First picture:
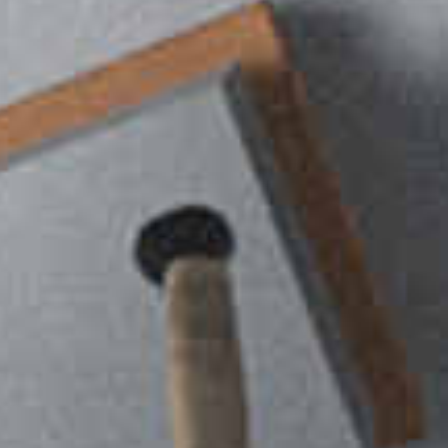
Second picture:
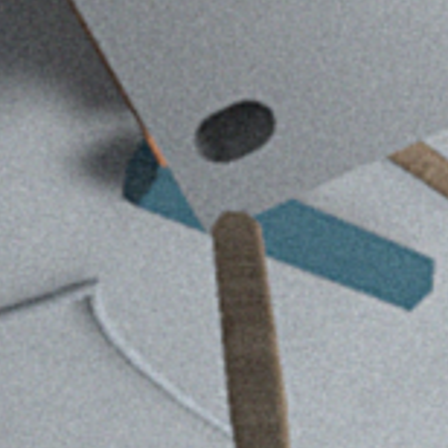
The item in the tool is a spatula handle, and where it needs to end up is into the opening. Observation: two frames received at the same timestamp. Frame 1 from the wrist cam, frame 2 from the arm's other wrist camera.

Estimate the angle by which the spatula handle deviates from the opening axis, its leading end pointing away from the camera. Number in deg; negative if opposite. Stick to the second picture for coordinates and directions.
7
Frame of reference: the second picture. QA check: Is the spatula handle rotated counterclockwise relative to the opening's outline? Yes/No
No
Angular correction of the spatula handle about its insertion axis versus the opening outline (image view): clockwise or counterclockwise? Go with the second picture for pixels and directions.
counterclockwise
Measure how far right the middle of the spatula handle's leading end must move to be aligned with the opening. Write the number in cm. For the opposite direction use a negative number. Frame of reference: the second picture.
0.53
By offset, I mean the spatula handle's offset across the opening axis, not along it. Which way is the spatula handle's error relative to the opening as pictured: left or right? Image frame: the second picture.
Left
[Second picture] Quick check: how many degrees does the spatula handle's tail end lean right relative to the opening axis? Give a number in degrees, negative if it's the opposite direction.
-6
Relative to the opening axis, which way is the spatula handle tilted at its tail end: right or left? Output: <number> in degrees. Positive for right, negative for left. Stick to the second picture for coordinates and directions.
-6
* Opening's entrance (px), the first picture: [184, 247]
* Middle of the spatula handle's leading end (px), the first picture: [198, 268]
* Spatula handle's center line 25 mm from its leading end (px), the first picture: [202, 328]
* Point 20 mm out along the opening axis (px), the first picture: [169, 277]
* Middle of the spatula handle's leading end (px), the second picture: [234, 217]
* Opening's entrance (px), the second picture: [234, 132]
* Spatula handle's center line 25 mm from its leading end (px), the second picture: [244, 301]
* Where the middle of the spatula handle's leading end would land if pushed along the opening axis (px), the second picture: [211, 145]
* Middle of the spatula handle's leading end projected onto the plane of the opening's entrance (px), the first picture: [212, 234]
